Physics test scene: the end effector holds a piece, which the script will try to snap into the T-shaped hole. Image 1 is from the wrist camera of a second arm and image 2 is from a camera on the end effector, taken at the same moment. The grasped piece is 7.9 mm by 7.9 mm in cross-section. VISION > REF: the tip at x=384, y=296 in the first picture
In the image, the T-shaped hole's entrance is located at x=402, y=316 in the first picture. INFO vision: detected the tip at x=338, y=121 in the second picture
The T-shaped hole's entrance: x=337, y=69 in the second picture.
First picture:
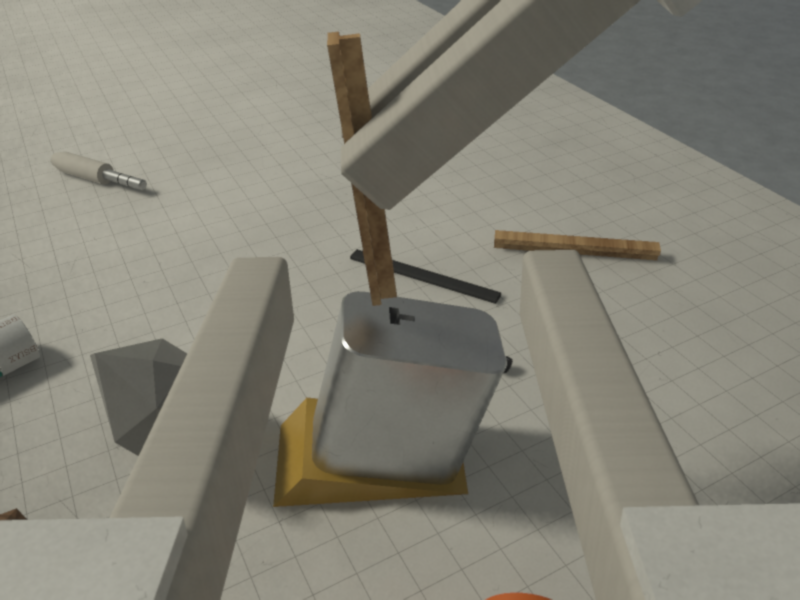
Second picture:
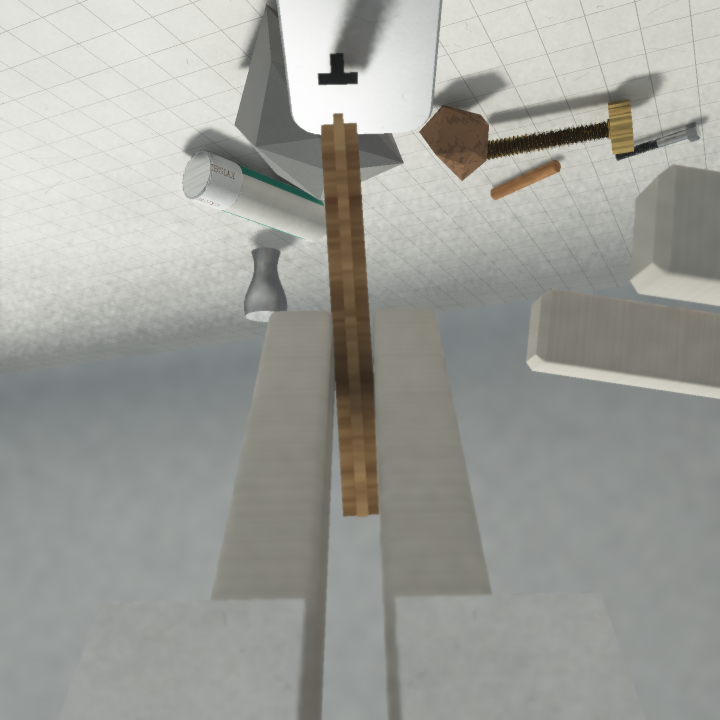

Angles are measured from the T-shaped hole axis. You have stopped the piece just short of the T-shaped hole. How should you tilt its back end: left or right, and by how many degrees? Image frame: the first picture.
Right, 19°
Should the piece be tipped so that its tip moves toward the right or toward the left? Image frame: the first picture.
Its tip should move toward the left.
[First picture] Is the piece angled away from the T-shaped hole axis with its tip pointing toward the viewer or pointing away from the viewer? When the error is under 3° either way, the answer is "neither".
away
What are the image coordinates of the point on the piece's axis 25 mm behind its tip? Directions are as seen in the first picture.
x=374, y=231
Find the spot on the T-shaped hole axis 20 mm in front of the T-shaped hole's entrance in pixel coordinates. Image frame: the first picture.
x=417, y=267
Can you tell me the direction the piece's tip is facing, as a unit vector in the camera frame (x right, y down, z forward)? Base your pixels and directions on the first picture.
[0.09, 0.75, 0.66]
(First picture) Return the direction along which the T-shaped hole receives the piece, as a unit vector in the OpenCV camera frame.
[-0.24, 0.77, 0.59]
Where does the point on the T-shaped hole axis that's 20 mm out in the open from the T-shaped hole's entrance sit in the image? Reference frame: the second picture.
x=337, y=143
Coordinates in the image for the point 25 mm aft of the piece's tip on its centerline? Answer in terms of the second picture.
x=345, y=235
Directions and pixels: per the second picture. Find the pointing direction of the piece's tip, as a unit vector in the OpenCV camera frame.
[-0.06, -0.99, 0.13]
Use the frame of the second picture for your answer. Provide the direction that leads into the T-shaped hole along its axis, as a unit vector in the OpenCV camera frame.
[-0.02, -0.89, 0.46]
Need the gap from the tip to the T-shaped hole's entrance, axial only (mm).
7.1
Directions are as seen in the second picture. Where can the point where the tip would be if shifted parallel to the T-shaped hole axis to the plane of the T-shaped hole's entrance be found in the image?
x=338, y=96
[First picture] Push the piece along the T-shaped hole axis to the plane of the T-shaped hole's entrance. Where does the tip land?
x=379, y=313
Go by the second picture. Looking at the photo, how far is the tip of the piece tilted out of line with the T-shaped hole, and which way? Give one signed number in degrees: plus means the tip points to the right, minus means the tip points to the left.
-3°
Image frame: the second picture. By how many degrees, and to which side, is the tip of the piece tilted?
3° to the left
